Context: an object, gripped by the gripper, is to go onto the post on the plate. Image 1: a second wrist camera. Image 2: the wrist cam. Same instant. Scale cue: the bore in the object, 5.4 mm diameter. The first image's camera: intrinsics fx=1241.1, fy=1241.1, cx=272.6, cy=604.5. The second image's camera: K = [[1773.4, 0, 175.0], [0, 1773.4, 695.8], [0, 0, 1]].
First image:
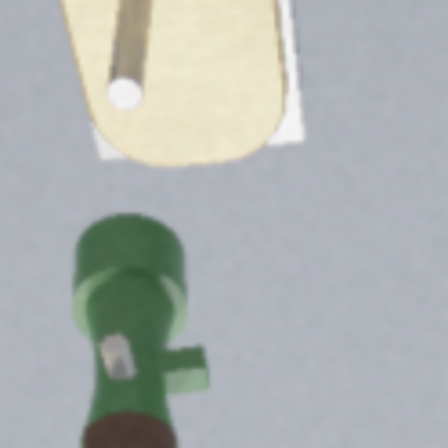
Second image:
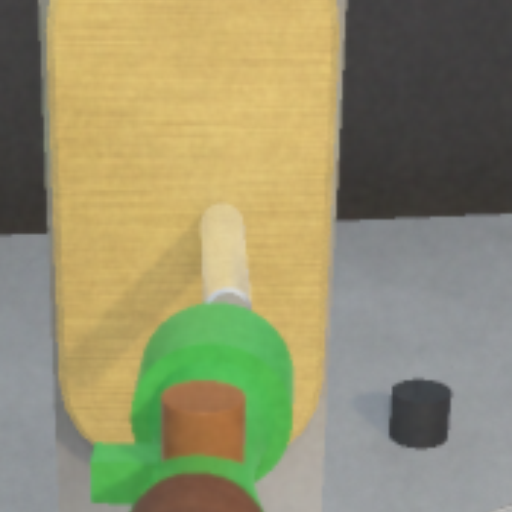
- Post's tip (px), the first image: [124, 94]
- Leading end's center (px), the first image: [130, 257]
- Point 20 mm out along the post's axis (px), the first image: [113, 190]
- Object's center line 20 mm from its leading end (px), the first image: [129, 373]
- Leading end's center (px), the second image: [216, 375]
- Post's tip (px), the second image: [228, 312]
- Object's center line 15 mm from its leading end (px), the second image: [208, 445]
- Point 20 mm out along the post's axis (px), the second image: [233, 388]
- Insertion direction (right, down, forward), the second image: [0.00, -0.54, 0.84]
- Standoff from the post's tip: 2.75 cm
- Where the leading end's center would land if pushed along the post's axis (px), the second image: [211, 271]
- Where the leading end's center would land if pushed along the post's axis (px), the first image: [144, 122]
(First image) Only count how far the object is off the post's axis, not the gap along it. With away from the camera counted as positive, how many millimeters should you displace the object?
-3.6 mm
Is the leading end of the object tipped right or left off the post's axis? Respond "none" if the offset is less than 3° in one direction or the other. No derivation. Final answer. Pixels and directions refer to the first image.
Left
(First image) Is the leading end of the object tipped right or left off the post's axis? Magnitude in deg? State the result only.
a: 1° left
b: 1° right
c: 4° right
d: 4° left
d
